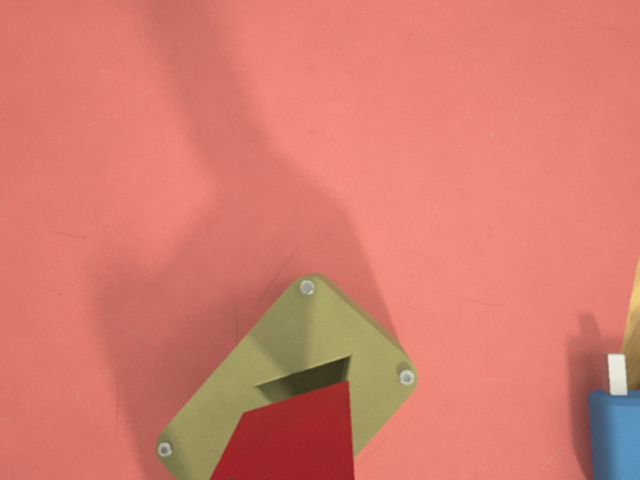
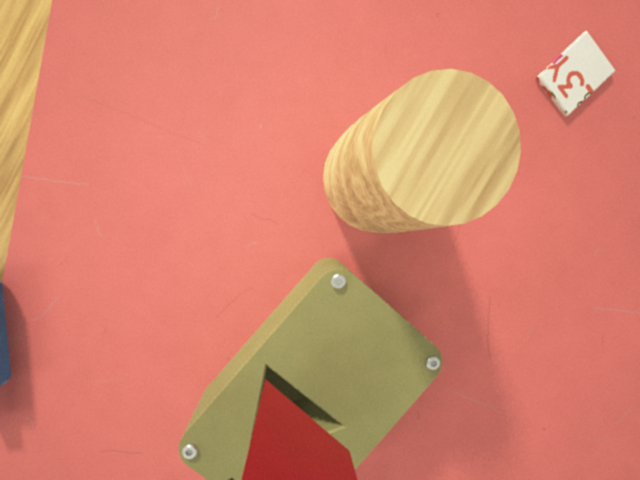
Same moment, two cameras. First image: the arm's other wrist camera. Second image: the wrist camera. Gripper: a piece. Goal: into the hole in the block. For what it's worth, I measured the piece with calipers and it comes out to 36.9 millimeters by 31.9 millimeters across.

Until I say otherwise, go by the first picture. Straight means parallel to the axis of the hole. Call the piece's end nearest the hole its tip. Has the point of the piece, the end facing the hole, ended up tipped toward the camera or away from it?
Toward the camera

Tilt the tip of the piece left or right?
Right

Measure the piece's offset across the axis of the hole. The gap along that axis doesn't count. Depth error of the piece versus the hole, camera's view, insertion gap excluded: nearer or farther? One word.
farther
